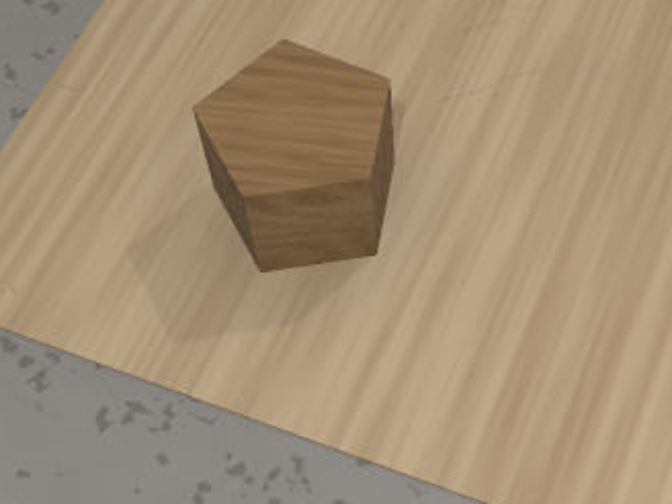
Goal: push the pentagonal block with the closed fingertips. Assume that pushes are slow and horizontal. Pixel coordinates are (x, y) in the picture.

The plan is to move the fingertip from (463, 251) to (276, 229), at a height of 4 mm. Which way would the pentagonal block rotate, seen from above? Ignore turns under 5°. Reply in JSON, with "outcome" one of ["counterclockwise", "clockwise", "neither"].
{"outcome": "clockwise"}
